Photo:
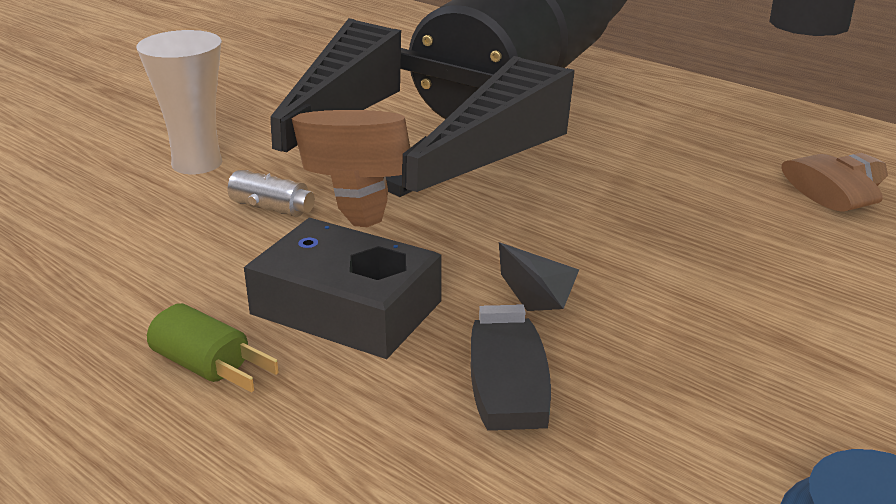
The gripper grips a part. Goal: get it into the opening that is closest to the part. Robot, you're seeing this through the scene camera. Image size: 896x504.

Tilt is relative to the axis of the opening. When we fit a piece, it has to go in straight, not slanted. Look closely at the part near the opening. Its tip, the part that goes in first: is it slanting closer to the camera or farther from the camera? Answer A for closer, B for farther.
A
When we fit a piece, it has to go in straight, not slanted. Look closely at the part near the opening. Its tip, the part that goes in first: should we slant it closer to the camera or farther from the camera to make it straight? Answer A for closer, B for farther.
B
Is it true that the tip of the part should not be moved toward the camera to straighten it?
Yes
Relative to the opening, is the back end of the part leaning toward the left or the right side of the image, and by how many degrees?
Toward the left side, 8 degrees
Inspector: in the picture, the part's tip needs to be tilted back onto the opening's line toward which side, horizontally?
Left
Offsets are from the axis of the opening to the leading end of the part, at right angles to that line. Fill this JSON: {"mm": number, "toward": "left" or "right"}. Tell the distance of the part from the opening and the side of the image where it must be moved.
{"mm": 3.3, "toward": "right"}
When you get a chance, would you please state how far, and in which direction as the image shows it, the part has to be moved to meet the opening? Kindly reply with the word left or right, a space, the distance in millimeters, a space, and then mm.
right 3.3 mm
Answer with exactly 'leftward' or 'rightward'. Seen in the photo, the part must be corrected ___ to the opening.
rightward
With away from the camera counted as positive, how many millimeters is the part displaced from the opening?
-5.4 mm
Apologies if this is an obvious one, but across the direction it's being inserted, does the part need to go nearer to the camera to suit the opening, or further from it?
further
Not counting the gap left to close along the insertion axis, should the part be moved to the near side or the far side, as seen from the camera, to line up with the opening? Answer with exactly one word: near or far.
far
